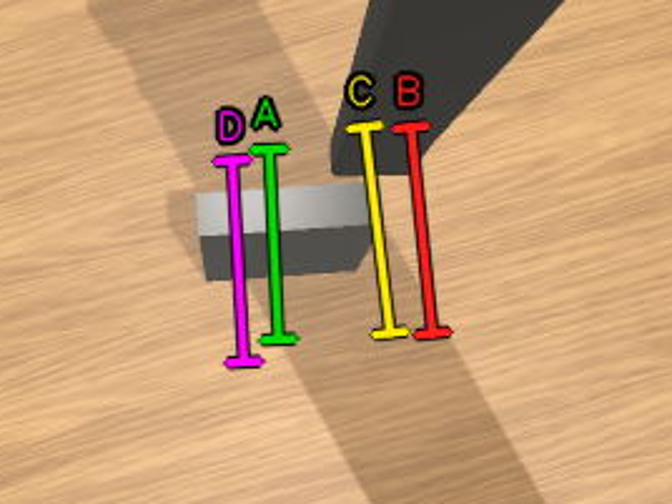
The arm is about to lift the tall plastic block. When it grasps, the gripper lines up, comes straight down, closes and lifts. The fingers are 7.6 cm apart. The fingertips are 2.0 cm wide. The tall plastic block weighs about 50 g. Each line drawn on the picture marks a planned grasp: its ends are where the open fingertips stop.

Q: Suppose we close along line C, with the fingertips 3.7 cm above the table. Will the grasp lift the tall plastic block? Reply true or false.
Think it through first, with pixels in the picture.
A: Open fingertips: (364, 127) and (390, 333)
Way in: clear.
The fingers overlap it by 2.8 cm from their tips.
Width at the pads: 1.4 cm
Once gripped, the pads press on it head-on.
Weight: about 50 g
Center of mass: (284, 236), 2.8 cm horizontally from the middle of where it's gripped
The pads can hold that.
Answer: true
